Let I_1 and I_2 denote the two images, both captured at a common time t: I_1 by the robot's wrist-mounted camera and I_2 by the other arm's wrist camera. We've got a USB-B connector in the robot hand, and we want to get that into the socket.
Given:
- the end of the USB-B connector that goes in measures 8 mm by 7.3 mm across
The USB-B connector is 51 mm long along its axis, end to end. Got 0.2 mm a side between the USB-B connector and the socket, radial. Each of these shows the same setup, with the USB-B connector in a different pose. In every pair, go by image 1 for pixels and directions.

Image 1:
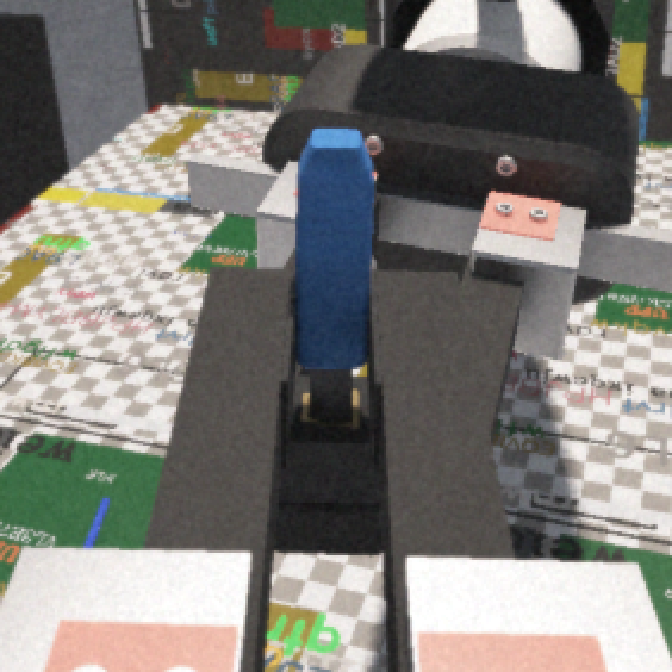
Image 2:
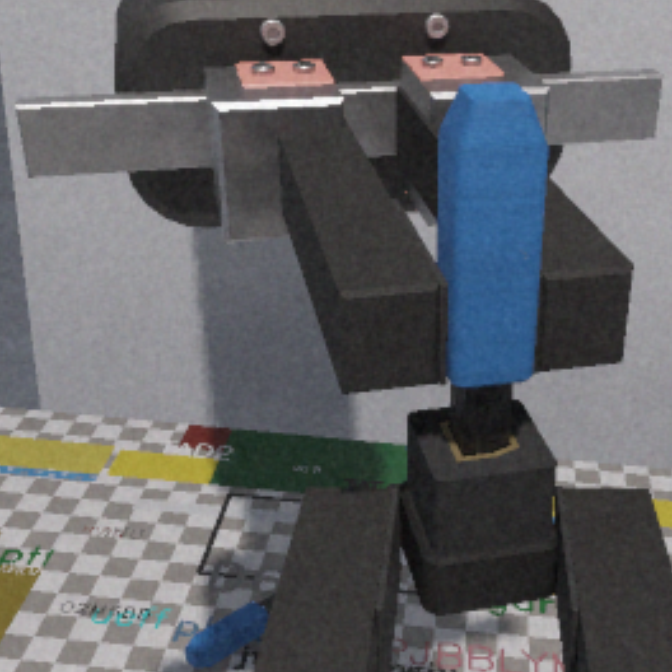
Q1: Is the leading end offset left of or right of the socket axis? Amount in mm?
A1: 0 mm
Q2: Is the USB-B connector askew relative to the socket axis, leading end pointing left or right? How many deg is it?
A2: 0 deg
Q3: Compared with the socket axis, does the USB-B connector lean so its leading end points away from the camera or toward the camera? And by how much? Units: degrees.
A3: 0 deg
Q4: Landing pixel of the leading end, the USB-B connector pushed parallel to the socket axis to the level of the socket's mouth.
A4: [330, 407]
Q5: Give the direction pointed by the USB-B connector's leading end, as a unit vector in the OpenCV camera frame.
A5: [-0.01, 0.91, 0.42]

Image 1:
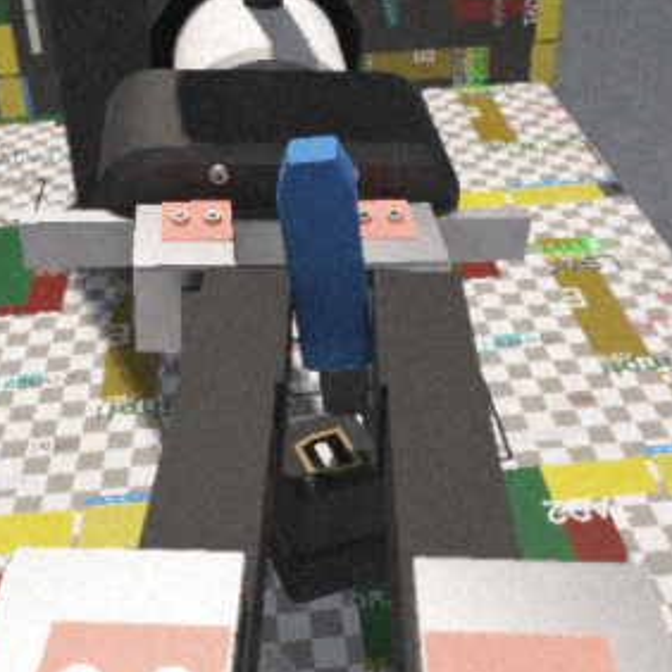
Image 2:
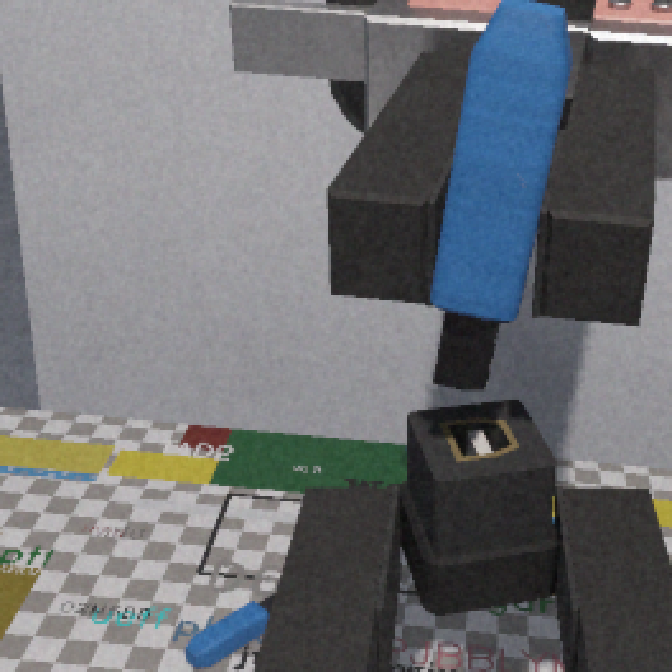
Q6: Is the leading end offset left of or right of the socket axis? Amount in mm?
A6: right, 3 mm
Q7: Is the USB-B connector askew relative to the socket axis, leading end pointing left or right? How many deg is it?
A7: right, 8 deg
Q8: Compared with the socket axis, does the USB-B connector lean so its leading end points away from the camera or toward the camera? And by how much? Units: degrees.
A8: away, 4 deg
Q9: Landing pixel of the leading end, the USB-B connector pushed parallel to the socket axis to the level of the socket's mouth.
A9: [342, 447]
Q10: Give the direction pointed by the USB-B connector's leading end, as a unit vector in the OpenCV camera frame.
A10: [0.11, 0.86, 0.50]
